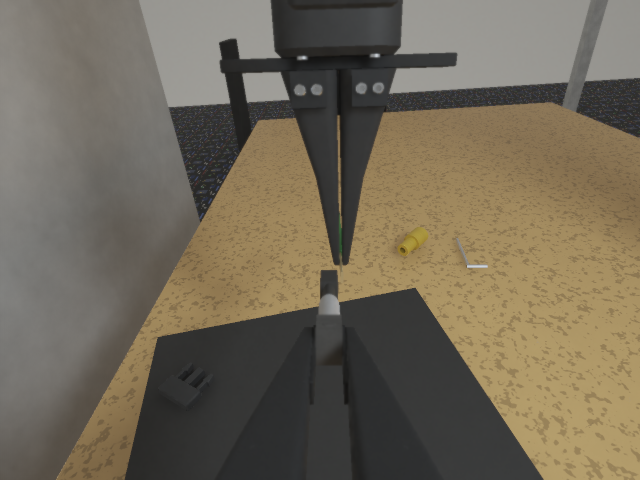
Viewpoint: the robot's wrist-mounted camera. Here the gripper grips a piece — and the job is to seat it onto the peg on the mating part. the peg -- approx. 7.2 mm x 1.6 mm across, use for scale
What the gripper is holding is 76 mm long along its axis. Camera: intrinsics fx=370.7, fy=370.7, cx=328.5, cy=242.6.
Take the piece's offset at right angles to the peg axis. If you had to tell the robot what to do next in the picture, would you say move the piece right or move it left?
I'd say move it right.
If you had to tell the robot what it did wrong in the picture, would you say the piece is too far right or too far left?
I'd say it's too far left.
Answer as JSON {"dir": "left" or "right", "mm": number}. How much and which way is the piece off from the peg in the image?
{"dir": "left", "mm": 8}
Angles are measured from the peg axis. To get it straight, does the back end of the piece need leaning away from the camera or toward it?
Away from the camera
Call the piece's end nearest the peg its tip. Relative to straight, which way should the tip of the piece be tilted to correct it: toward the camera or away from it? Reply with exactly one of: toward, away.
toward
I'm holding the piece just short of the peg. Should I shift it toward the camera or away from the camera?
I should shift it toward the camera.
